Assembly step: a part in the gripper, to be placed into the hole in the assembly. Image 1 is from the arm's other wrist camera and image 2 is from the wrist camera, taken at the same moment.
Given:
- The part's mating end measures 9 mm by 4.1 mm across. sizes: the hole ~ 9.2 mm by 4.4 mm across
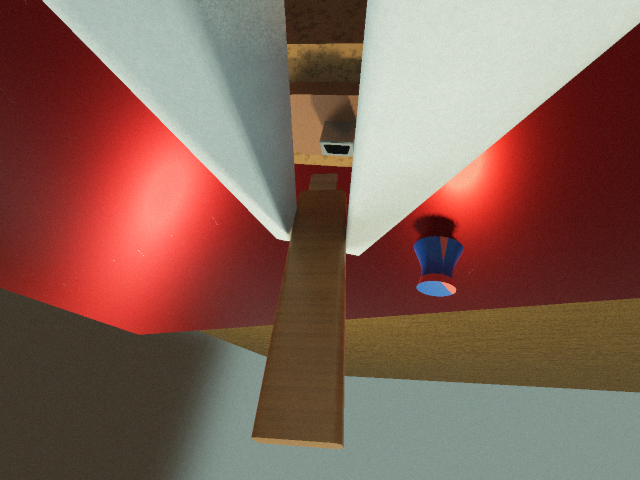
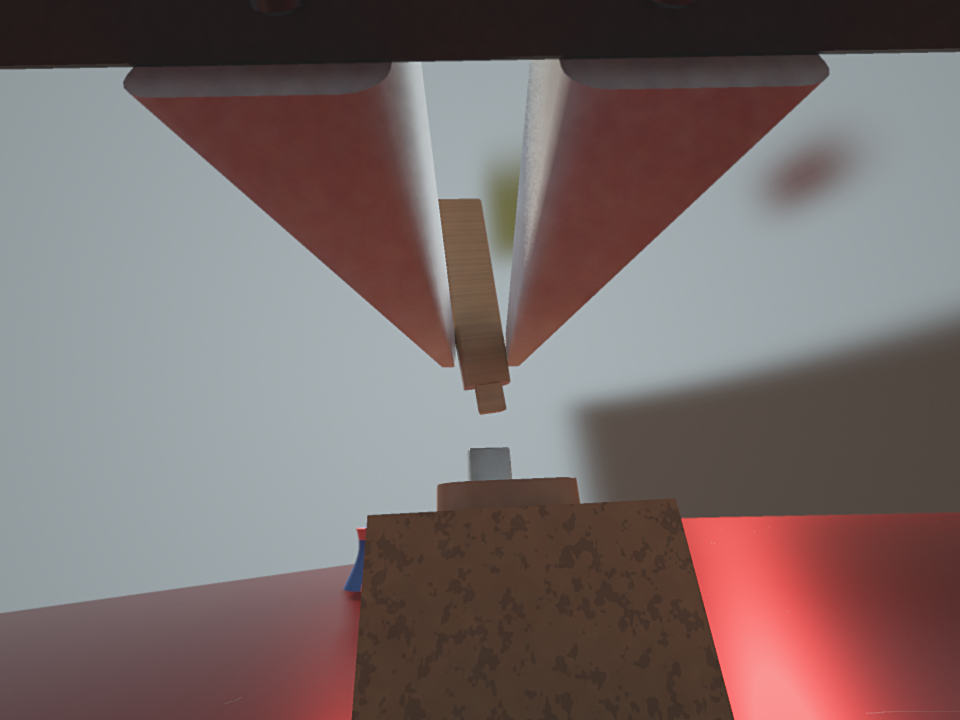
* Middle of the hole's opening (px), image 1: (337, 149)
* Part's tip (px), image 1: (324, 178)
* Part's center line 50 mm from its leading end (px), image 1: (310, 317)
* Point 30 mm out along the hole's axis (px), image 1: (320, 222)
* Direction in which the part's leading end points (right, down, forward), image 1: [0.08, -0.81, 0.58]
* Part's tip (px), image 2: (491, 412)
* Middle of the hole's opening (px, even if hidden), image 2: (487, 449)
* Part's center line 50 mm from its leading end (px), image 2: (467, 272)
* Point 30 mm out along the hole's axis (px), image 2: (482, 356)
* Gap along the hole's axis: 12 mm
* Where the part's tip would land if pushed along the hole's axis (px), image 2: (494, 450)
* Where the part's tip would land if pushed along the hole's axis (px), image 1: (331, 152)
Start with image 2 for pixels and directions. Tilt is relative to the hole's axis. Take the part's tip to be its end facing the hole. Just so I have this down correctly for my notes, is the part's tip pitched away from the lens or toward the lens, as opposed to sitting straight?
Away
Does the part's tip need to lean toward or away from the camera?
It needs to lean toward the camera.
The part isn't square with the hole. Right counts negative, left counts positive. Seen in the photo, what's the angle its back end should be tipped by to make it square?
-6°
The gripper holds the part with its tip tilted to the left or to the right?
The tip is tilted to the right.
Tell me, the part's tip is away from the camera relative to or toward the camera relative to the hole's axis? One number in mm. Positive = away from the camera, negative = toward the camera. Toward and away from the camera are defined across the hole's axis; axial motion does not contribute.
2
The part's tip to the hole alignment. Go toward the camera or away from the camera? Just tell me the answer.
Toward
